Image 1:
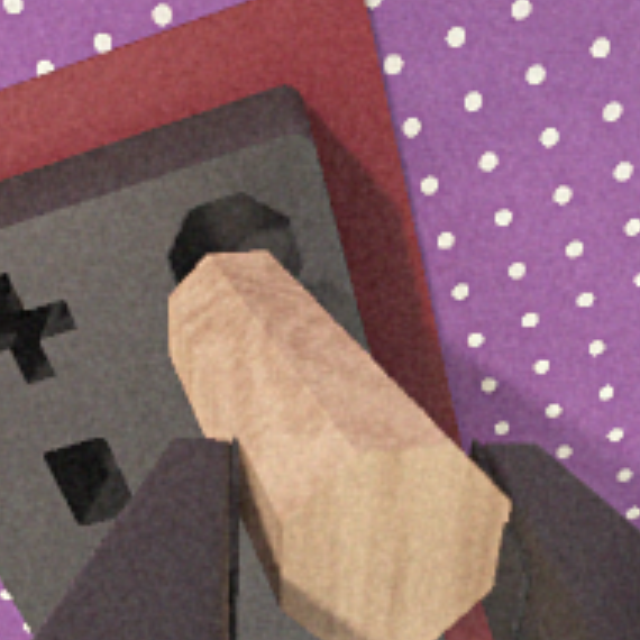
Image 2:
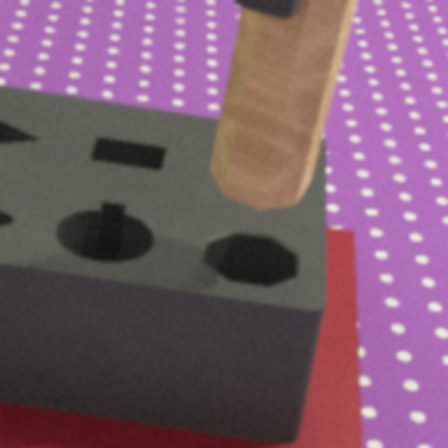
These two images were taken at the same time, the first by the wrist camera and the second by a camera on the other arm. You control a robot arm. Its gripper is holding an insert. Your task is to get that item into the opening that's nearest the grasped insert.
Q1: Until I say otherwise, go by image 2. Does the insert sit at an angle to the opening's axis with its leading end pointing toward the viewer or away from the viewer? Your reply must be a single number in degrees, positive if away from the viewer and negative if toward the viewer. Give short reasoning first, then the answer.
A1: If it were straight, the insert would be seen about 62° from end-on
It's seen about 48° from end-on
Its rear end leans 62 - 48 = 14° toward the viewer, so its leading end points away from the viewer
Answer: 14
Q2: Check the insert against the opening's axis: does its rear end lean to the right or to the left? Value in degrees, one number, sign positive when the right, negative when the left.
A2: 2
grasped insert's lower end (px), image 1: [237, 322]
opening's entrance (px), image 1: [235, 262]
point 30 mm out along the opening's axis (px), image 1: [234, 330]
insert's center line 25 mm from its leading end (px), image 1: [273, 374]
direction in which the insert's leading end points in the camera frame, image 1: [-0.20, -0.47, 0.86]
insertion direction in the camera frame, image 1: [0.01, -0.57, 0.82]
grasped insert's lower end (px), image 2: [260, 175]
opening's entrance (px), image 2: [251, 257]
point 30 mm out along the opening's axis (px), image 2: [269, 153]
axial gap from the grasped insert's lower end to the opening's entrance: 23.7 mm
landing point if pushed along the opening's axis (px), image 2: [245, 256]
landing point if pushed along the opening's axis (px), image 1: [237, 270]
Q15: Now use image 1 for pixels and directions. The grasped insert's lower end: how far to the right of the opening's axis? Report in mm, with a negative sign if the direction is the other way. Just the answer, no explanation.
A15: 0.4
